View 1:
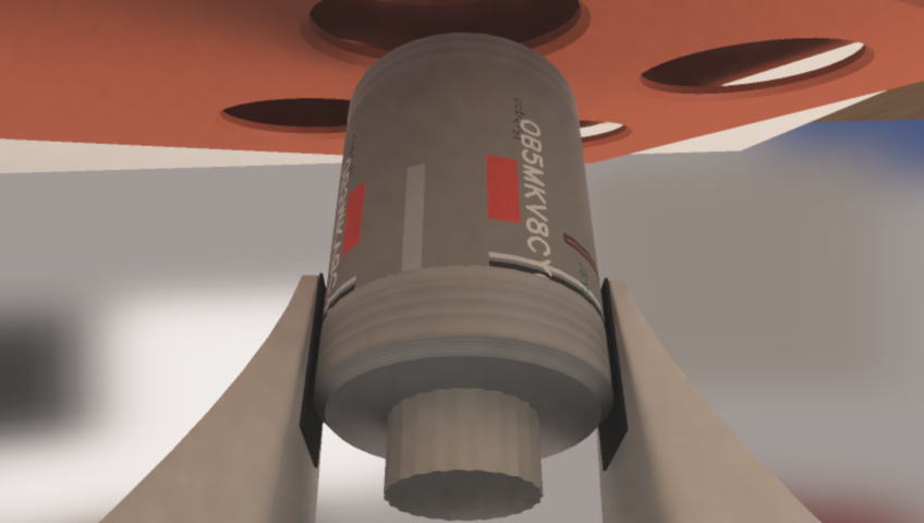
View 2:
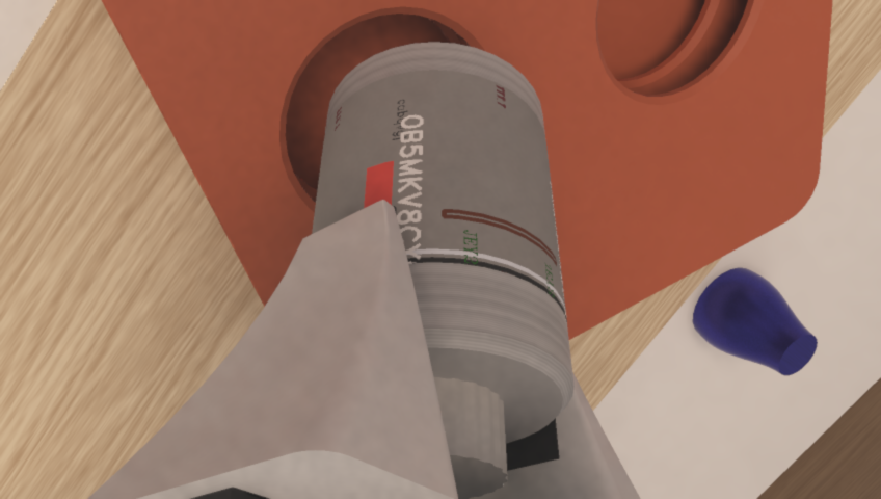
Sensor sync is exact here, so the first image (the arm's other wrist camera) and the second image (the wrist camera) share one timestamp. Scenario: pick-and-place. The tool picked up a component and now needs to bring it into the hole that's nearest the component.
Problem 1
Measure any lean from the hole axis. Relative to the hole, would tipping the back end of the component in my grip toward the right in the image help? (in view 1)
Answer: Yes

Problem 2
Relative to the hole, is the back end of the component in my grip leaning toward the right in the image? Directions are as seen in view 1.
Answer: No

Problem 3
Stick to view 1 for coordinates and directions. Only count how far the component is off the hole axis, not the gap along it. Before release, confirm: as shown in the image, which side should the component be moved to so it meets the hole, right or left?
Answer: Left

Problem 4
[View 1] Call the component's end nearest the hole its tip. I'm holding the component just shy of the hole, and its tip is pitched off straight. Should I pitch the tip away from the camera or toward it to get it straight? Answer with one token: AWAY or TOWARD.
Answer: TOWARD

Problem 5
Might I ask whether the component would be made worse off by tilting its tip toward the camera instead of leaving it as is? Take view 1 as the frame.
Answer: No

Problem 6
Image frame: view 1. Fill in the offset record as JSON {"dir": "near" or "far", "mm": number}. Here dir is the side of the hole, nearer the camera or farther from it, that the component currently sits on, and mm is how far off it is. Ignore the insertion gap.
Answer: {"dir": "far", "mm": 7}
